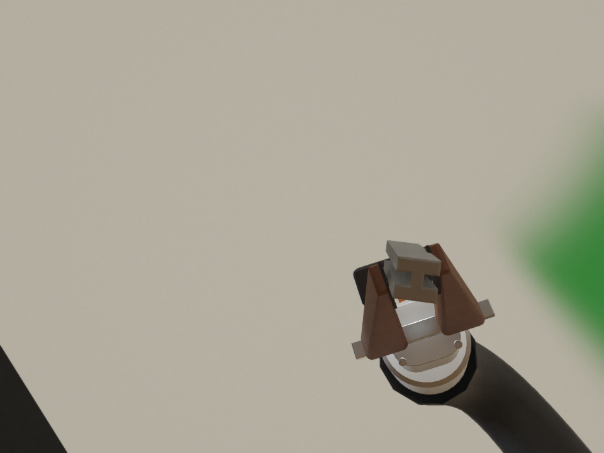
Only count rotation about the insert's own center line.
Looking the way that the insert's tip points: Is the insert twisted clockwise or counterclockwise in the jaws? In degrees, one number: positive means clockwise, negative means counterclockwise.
-26
